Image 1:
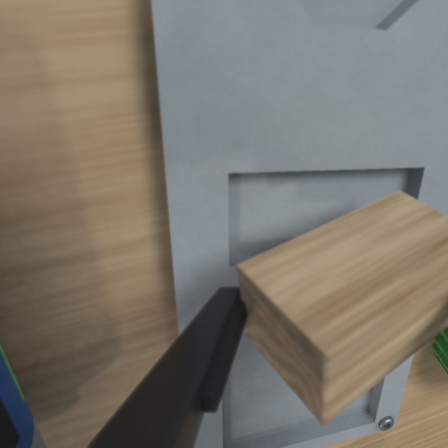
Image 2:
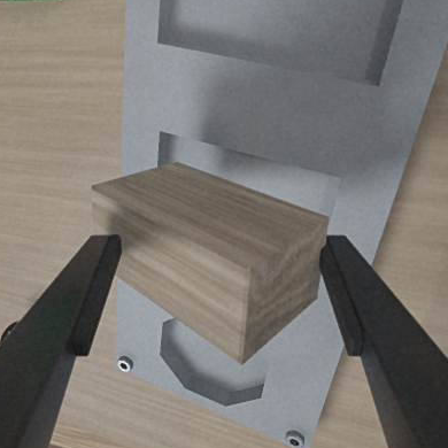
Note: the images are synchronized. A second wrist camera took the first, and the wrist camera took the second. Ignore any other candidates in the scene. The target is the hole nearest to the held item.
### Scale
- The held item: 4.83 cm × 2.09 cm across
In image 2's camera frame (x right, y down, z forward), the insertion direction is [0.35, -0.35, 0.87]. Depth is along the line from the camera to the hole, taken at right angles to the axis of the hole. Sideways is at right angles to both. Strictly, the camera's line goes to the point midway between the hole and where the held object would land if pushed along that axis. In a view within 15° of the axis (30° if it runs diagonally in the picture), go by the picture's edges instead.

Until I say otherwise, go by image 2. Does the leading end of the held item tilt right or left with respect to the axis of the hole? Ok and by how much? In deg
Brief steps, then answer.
Leading end at (241, 222)
20 mm back along its center line: (185, 249)
If it were straight, that would be at (213, 265)
The difference has a component of 32.0 px left
At about 4.5 px/mm, that's 32.0 / 4.5 = 7.1 mm
Its tail end leans asin(7.1 / 20) = 21° that way, so its leading end points right
Answer: 21° right
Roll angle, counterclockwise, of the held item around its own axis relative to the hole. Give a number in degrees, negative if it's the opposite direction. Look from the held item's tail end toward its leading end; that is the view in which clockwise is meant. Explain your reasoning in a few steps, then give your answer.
Across its leading end, its midline runs from (238, 255) to (243, 186)
Matched to the hole, that would run from (235, 253) to (247, 188)
So it's rolled about 7° counterclockwise
Answer: 7
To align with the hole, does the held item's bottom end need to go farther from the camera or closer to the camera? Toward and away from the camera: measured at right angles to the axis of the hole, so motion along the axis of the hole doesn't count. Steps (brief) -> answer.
Image 2: leading end at (241, 222), hole at (238, 195)
Image 1: leading end at (327, 255), hole at (330, 215)
Let g be the gap along the axis, d the offset away from image 2's camera, and s the offset to the right in image 2
s ≈ 4.9 mm
In image 2 it looks 5.1 mm out along the axis: 0.52 g + 0.85 d - 0.03 s = 5.1
In image 1 it looks 7.9 mm out along the axis: 0.57 g - 0.46 d - 0.68 s = 7.9
Solving: g = 16.5 mm, d = -3.9 mm
Answer: farther
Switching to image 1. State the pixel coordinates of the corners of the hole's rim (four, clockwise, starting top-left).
(228, 173), (424, 167), (407, 247), (229, 267)
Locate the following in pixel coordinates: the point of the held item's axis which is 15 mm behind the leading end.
(369, 289)
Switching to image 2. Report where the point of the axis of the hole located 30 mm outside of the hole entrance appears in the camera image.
(199, 247)
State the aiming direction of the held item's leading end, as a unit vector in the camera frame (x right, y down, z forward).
[0.67, -0.20, 0.72]
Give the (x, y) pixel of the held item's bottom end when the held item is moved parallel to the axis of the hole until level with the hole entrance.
(258, 195)
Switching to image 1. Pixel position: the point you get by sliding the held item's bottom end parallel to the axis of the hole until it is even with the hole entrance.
(308, 222)
